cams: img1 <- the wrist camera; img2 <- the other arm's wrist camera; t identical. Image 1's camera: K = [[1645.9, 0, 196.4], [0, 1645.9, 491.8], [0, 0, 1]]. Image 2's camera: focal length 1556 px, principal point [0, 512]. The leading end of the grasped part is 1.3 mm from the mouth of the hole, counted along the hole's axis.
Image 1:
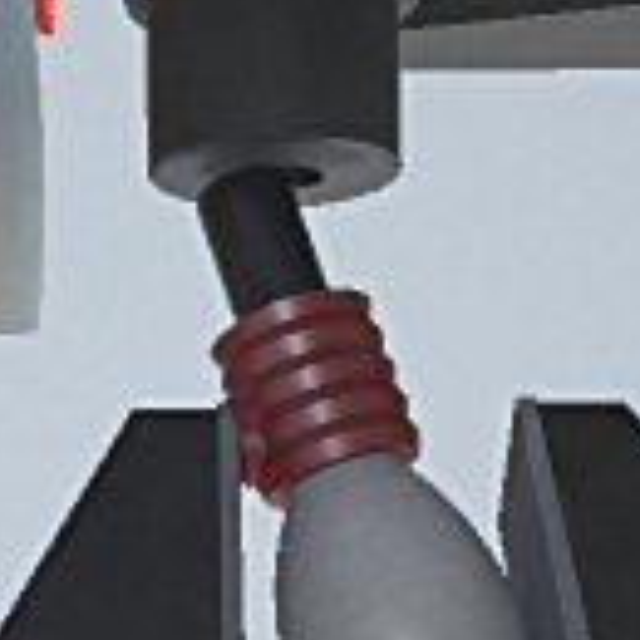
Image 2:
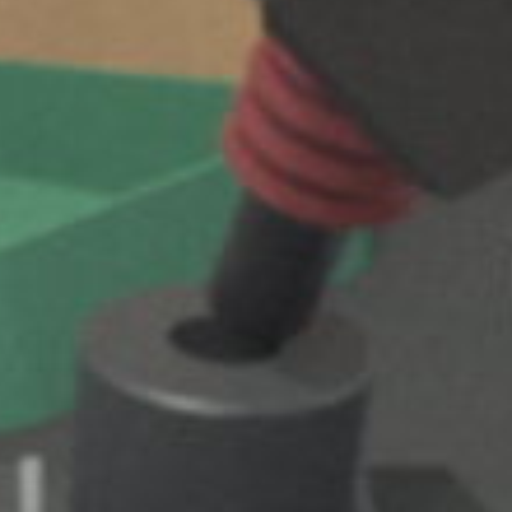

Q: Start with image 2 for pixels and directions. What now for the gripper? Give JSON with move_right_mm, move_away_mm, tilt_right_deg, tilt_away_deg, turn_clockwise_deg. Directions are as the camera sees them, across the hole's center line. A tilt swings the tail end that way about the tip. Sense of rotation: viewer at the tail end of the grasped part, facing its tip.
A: {"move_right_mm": -1.6, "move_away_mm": -2.5, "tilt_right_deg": -13, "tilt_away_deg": 16, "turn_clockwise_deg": 0}
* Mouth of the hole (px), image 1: [274, 178]
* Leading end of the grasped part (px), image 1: [241, 190]
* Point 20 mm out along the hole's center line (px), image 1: [279, 465]
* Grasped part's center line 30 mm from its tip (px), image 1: [386, 598]
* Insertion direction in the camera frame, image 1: [-0.01, -1.00, 0.08]
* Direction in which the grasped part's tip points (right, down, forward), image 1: [-0.30, -0.91, 0.28]
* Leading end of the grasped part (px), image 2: [257, 305]
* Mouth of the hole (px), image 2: [225, 339]
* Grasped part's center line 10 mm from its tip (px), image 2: [314, 172]
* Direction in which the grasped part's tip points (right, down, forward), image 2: [-0.19, 0.63, 0.75]
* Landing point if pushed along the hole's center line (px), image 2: [255, 324]
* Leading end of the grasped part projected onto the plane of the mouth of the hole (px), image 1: [240, 172]
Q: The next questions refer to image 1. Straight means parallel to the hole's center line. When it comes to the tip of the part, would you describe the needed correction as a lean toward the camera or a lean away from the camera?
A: Toward
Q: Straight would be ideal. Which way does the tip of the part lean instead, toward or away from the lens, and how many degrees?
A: Away from the lens, 12°
